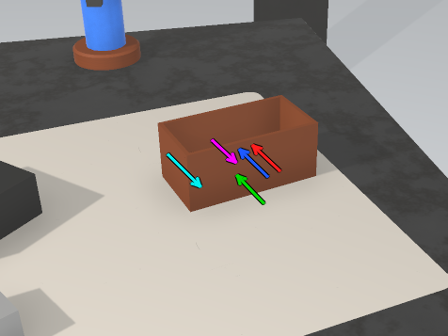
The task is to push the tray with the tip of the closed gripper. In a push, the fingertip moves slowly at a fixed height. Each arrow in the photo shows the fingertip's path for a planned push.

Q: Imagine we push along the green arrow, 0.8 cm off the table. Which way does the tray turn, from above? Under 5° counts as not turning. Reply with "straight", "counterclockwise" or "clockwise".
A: clockwise
